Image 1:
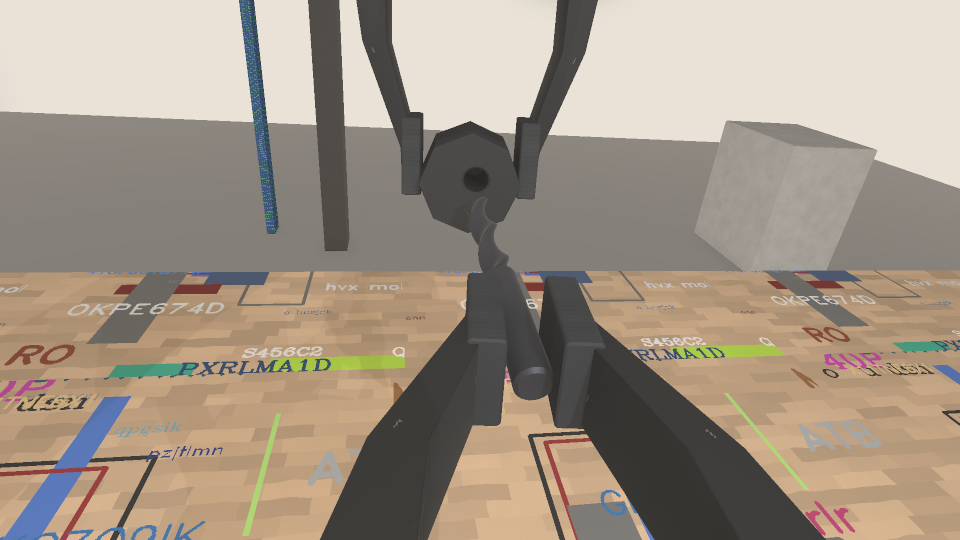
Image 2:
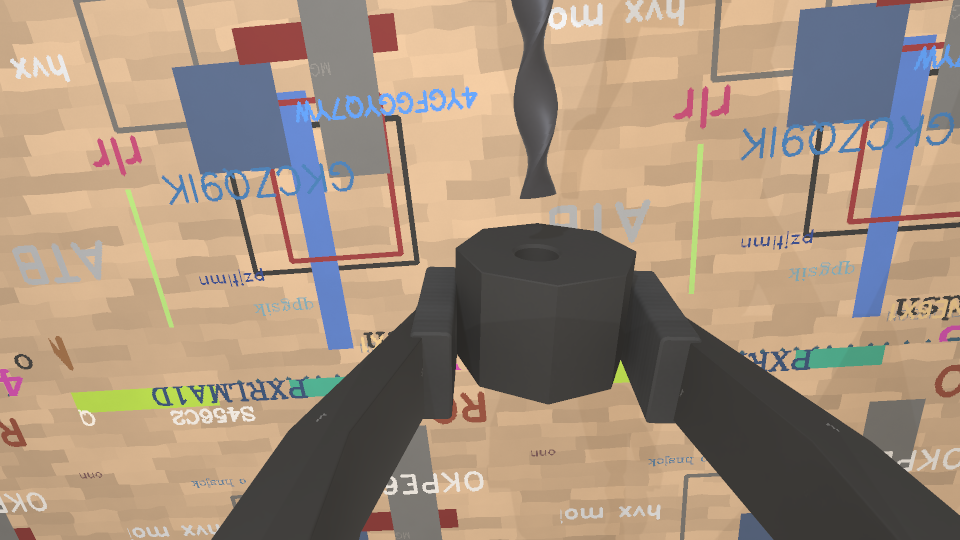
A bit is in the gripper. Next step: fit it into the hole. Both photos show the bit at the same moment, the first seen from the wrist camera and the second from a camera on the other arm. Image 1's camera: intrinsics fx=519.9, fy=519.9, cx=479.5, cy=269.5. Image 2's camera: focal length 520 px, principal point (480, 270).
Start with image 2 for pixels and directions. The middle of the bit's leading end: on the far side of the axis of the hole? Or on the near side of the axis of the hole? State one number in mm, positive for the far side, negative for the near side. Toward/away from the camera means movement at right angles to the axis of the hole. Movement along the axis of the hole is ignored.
6.1
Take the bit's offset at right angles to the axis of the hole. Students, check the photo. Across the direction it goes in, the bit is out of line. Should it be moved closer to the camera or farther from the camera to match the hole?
Closer
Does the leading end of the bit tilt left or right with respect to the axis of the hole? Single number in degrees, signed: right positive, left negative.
5
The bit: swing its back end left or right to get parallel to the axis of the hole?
right
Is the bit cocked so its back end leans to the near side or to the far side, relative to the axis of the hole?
far side
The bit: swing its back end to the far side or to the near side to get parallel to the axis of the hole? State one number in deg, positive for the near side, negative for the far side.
3
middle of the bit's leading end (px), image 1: (476, 203)
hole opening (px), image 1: (476, 180)
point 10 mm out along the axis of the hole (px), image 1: (477, 187)
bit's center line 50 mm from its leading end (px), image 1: (495, 263)
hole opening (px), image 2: (536, 252)
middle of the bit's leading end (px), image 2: (538, 195)
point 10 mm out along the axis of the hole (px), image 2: (539, 210)
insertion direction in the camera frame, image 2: [-0.02, 0.93, 0.38]
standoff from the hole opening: 11.9 mm
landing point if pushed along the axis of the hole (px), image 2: (535, 243)
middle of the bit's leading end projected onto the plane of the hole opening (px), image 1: (474, 194)
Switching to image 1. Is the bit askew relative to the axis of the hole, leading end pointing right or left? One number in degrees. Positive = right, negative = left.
-4
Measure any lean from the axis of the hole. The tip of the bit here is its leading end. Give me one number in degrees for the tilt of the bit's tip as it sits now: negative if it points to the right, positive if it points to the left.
+4°
